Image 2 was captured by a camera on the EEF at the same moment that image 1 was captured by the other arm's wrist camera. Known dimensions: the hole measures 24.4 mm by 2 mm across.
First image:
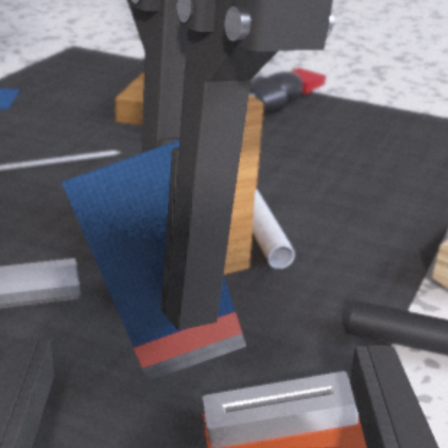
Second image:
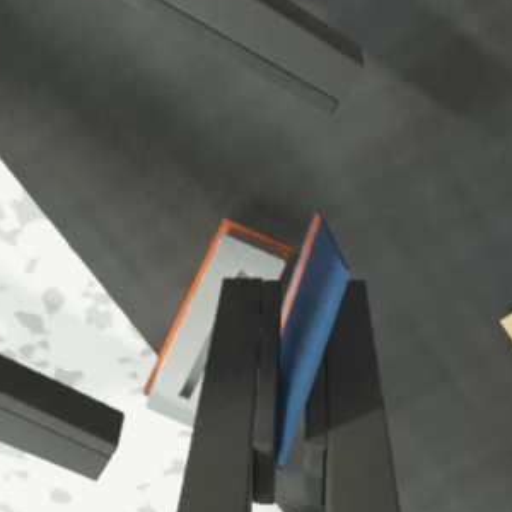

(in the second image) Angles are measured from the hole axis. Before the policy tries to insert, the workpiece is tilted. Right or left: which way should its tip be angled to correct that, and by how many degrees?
Right, 2 degrees

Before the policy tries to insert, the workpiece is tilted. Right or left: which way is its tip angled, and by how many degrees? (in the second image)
Left, 2 degrees

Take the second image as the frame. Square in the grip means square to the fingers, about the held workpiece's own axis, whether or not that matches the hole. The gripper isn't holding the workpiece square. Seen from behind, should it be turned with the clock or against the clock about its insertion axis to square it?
It should be turned against the clock.

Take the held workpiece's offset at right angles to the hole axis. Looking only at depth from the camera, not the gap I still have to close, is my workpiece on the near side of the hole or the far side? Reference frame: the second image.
It's on the near side.

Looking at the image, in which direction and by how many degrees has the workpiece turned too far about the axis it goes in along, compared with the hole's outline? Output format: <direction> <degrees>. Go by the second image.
counterclockwise 6

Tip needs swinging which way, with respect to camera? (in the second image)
Toward the camera.

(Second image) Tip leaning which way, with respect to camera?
Away from the camera.

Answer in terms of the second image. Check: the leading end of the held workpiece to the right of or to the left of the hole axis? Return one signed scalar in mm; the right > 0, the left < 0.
12

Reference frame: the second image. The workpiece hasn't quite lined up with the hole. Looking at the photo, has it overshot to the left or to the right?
It has overshot to the right.

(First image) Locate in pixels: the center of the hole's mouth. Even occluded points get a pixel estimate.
[278, 399]

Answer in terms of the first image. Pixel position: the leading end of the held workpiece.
[196, 362]

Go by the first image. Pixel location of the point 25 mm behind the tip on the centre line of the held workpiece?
[163, 274]

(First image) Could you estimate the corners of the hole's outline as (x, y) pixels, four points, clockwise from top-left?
[224, 405], [330, 387], [332, 393], [225, 411]

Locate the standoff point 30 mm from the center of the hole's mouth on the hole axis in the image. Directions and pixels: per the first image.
[265, 291]

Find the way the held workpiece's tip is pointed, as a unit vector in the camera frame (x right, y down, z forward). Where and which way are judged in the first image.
[0.28, 0.74, 0.61]

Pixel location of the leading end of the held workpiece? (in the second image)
[294, 283]

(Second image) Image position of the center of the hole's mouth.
[213, 336]

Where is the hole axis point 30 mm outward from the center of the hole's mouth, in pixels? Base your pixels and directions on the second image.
[197, 410]

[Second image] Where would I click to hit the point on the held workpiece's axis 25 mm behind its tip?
[301, 318]

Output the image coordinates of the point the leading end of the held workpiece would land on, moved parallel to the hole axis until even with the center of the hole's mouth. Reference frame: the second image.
[294, 266]

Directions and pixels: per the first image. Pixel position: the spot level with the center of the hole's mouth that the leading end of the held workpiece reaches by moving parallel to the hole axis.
[202, 391]

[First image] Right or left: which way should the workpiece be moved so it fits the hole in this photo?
right

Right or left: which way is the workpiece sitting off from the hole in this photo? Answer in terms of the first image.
left
